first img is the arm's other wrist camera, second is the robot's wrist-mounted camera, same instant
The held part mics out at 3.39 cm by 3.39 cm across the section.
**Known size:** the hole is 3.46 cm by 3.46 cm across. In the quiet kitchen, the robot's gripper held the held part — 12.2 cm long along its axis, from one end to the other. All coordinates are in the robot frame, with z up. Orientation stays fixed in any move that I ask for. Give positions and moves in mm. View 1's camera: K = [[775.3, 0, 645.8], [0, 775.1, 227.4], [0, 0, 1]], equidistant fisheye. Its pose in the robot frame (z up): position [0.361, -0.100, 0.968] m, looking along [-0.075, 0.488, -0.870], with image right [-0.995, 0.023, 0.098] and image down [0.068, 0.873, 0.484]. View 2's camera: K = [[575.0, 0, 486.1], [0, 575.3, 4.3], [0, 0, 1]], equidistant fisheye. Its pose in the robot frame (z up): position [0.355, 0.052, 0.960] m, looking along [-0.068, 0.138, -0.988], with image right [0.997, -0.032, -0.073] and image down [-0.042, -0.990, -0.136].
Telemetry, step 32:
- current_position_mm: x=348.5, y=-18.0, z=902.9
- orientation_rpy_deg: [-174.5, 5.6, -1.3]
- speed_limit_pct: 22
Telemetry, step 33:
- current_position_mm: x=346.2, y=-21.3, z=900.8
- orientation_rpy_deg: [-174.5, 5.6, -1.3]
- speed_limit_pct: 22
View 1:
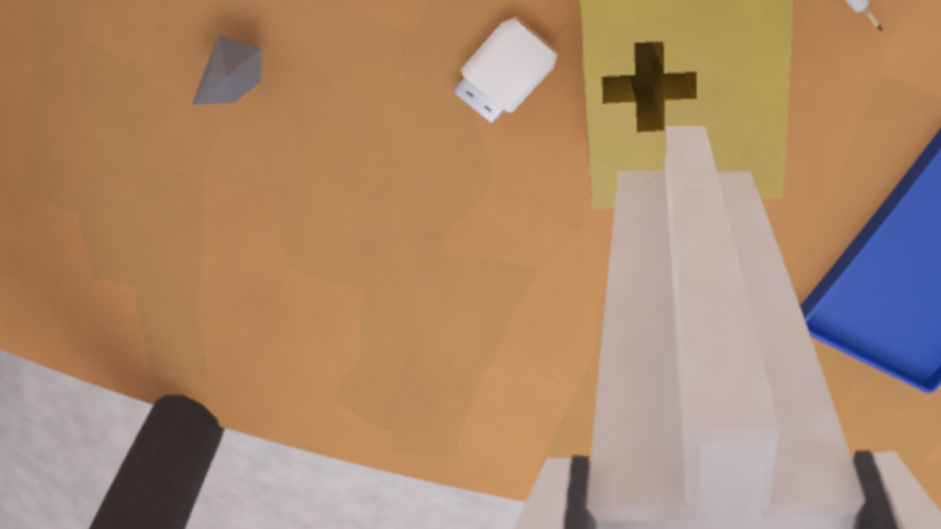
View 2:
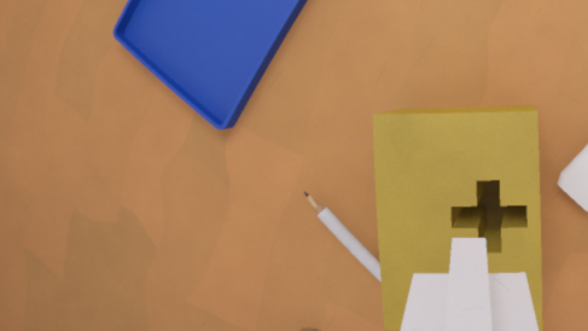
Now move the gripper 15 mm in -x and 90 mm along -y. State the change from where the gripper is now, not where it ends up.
x=-15.0, y=-90.0, z=0.0

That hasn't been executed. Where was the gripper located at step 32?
x=348.5, y=-18.0, z=902.9

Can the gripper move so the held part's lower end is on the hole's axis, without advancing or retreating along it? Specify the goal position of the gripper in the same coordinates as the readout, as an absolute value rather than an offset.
x=346.2, y=-19.3, z=900.8
